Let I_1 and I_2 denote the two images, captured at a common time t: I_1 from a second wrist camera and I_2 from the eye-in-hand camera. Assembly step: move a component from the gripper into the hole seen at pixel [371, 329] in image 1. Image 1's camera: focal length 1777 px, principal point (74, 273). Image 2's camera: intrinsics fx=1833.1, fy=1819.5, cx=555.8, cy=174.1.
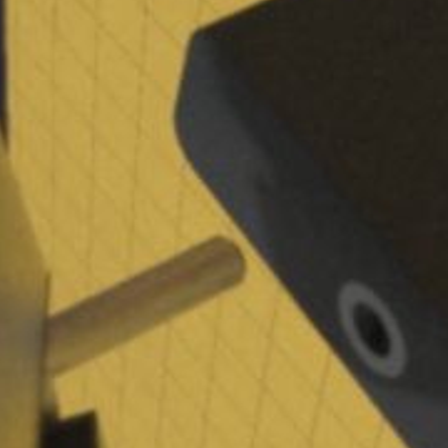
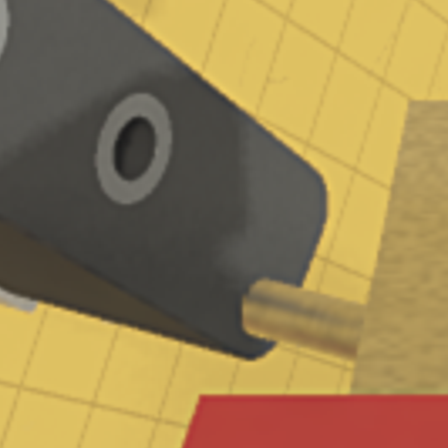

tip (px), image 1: (235, 256)
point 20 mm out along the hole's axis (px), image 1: (151, 446)
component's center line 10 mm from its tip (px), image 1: (118, 314)
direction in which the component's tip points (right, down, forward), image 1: [0.85, -0.41, 0.34]
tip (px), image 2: (252, 305)
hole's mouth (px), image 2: (134, 148)
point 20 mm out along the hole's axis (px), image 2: (376, 203)
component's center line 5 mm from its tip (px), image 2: (311, 320)
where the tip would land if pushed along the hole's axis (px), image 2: (149, 277)
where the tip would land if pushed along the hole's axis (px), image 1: (335, 206)
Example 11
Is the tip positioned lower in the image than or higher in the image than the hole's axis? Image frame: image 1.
higher
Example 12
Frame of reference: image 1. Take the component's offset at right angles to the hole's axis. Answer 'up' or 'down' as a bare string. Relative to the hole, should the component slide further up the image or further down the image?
down
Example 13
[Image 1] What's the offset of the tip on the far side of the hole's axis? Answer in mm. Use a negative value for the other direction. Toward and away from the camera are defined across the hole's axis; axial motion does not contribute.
-4.1
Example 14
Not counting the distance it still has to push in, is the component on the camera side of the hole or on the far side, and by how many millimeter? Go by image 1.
On the camera side, 4.1 mm.
